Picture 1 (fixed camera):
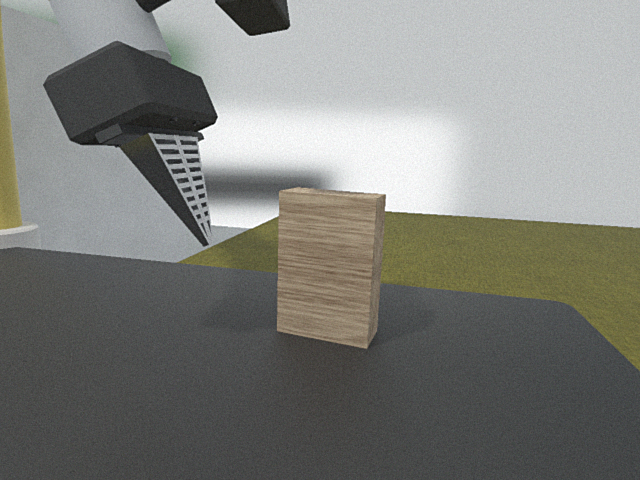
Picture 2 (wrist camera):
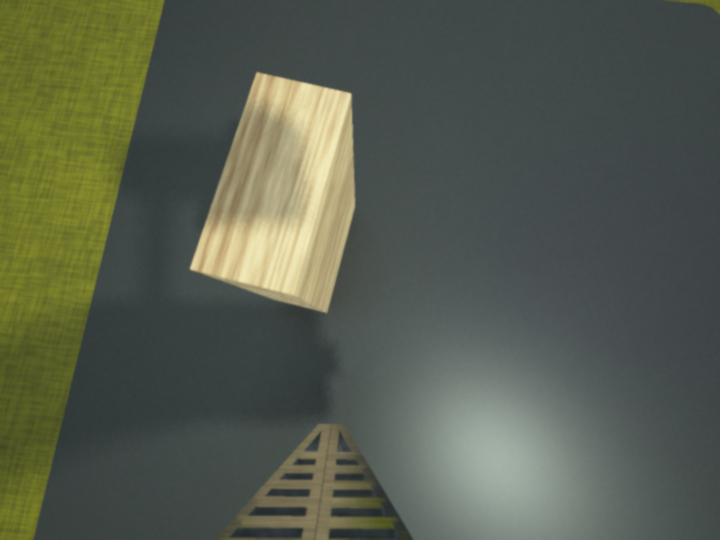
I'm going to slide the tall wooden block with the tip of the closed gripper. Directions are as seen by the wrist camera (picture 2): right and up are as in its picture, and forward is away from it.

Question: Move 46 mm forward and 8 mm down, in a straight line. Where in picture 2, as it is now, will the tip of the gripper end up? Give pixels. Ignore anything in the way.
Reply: (338, 403)

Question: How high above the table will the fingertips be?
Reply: 17 mm

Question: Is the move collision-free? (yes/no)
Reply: yes
